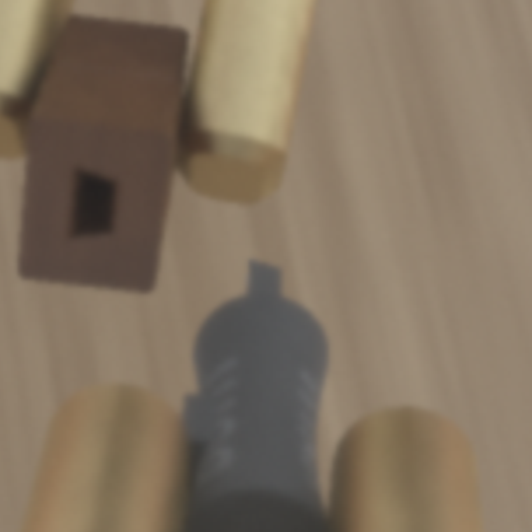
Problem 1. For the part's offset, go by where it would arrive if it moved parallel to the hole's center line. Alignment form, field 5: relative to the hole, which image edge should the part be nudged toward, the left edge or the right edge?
Left edge
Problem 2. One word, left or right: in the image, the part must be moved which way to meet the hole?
left
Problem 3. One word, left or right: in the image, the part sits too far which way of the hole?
right
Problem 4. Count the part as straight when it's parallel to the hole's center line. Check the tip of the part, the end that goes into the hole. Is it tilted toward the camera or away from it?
Toward the camera
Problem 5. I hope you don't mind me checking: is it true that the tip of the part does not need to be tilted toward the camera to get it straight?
Yes
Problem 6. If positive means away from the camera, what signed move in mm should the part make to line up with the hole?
-3.4 mm
